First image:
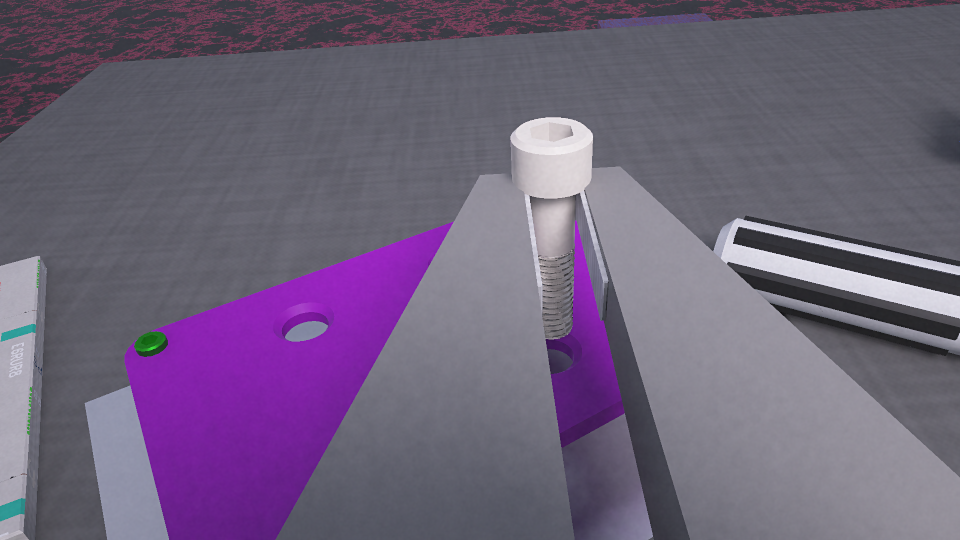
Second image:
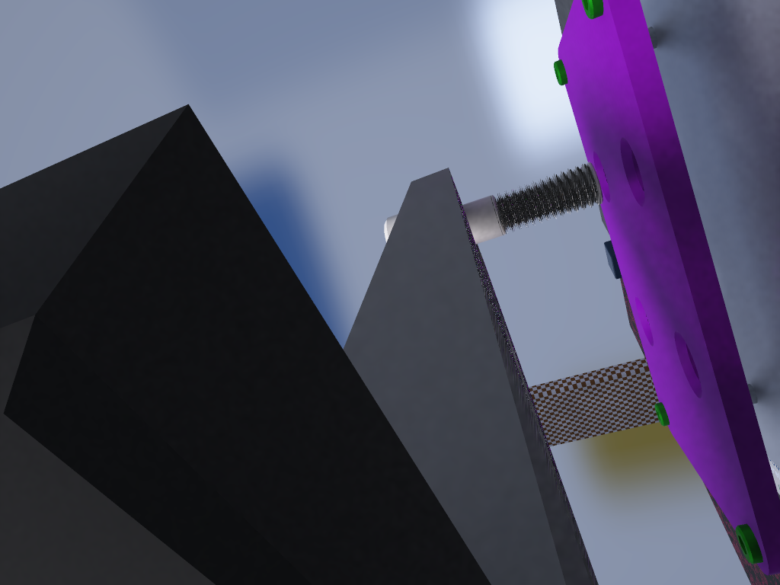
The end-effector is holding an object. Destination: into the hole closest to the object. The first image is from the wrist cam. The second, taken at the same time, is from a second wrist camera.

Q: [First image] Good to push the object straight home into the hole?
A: Yes. It's lined up and straight, so push it straight in.
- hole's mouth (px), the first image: (548, 350)
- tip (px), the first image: (551, 326)
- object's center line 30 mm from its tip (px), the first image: (551, 180)
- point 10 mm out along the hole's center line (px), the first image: (548, 309)
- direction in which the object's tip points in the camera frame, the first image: [0.06, 0.81, 0.58]
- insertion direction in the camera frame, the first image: [0.06, 0.81, 0.58]
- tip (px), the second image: (596, 182)
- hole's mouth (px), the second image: (632, 172)
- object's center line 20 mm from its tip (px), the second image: (486, 218)
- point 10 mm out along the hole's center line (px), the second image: (574, 191)
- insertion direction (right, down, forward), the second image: [0.93, -0.29, -0.25]
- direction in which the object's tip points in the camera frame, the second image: [0.93, -0.29, -0.25]
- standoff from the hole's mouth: 6.1 mm
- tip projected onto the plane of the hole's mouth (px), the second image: (632, 170)
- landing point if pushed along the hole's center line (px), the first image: (551, 351)
